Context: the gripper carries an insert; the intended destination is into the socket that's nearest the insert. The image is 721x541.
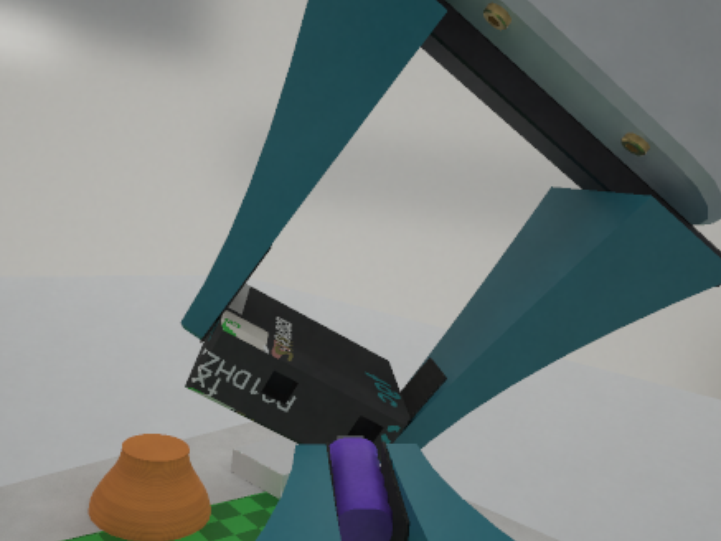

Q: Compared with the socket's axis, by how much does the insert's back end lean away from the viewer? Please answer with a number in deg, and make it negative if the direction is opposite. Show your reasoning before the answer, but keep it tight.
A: Tip at (349, 445)
20 mm back along its center line: (359, 501)
If it were straight, that would be at (358, 501)
The difference has a component of 0.6 px away from the viewer
At about 4.69 px/mm, that's 0.6 / 4.69 = 0.1 mm
Its back end leans asin(0.1 / 20) = 0° that way
Final answer: 0
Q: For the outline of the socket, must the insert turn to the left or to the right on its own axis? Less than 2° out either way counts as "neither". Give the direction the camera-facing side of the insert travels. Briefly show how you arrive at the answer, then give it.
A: Across its tip, its midline runs from (337, 445) to (362, 445)
Matched to the socket, that would run from (338, 440) to (360, 451)
So it's rolled about 30° to the left
Final answer: right
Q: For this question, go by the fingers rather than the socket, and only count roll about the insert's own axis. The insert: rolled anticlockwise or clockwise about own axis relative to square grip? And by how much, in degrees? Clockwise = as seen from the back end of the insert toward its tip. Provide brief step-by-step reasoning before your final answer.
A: Across its tip, its midline runs from (337, 445) to (362, 445)
Square in the fingers, that would run from (337, 445) to (362, 445)
So it's rolled about 0°
Final answer: 0°
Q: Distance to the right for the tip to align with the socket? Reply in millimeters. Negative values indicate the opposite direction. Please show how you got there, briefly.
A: Tip at (349, 445), socket at (365, 431)
Gap along the axis ≈ 5.9 mm
Pushed straight in, it lands at (347, 432)
Its miss has a component of 17.2 px to the left
Scale that way ≈ 4.6 px/mm
Offset = 17.2 / 4.6 = 3.7 mm
Final answer: +3.7
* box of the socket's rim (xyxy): [346, 415, 383, 448]
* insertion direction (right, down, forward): [0.03, -0.38, 0.92]
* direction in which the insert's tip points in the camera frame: [0.02, -0.38, 0.92]
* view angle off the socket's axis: 29°
